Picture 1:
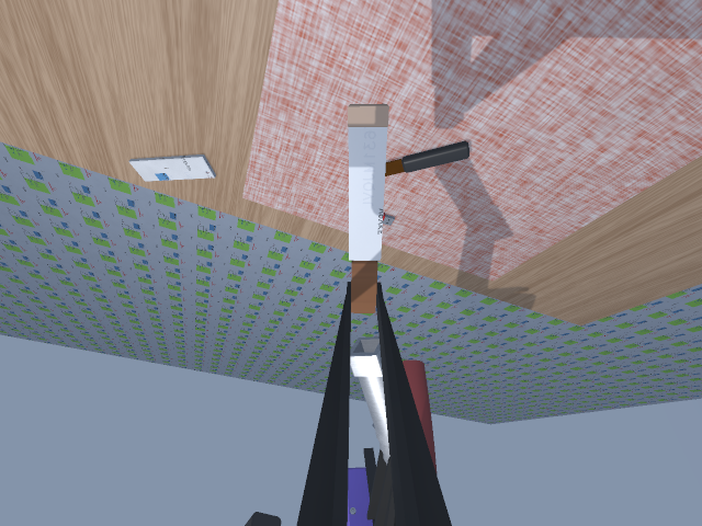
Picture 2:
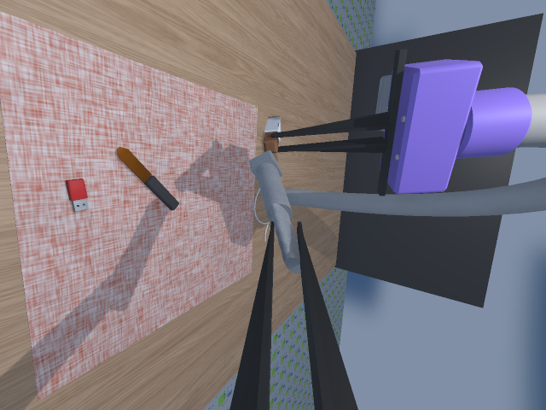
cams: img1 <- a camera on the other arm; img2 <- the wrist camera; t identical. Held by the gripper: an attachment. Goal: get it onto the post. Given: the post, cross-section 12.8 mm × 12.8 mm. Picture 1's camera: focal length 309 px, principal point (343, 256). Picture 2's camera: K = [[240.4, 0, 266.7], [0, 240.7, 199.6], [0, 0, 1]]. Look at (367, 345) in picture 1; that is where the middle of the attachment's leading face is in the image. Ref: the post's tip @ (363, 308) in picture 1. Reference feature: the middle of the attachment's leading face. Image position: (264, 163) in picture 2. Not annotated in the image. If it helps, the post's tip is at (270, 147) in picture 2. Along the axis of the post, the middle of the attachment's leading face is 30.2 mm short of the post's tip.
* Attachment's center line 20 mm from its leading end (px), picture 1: (376, 374)
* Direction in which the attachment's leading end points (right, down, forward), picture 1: [-0.29, -0.93, -0.21]
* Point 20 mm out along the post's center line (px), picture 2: (268, 155)
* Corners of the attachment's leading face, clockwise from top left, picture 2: (248, 160), (269, 149), (279, 165), (259, 175)
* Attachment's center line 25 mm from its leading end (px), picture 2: (270, 182)
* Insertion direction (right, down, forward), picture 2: [0.07, -0.52, 0.85]
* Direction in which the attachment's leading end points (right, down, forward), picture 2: [-0.20, -0.72, 0.67]
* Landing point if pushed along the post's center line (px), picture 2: (266, 150)
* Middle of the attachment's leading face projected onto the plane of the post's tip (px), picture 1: (368, 304)

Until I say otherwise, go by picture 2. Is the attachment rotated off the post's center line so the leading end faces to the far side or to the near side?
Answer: Near side

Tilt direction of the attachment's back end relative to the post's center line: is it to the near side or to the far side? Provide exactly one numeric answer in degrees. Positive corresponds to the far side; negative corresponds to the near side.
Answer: 13

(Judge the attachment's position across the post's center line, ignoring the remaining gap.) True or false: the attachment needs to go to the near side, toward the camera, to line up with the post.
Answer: True

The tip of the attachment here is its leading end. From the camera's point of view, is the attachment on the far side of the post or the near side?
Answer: The far side

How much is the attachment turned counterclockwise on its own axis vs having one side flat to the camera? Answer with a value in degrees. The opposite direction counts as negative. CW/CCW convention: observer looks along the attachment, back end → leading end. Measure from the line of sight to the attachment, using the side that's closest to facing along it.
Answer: 13

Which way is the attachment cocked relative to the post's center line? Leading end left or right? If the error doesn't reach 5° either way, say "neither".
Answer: Left

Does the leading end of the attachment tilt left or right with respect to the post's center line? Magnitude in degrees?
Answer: 18° left

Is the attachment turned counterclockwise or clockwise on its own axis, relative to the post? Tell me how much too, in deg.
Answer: 20° counterclockwise

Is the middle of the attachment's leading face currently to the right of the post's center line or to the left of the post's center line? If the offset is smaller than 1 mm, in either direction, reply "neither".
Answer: Left

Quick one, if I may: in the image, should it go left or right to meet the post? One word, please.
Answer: right

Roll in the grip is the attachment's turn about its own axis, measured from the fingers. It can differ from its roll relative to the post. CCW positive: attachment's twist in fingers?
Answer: +24°

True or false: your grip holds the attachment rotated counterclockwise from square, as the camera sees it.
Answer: True

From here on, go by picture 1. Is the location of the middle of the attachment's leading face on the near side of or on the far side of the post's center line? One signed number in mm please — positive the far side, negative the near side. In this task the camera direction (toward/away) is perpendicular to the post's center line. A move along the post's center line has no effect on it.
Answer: 4

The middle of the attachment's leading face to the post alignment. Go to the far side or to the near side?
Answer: Near side
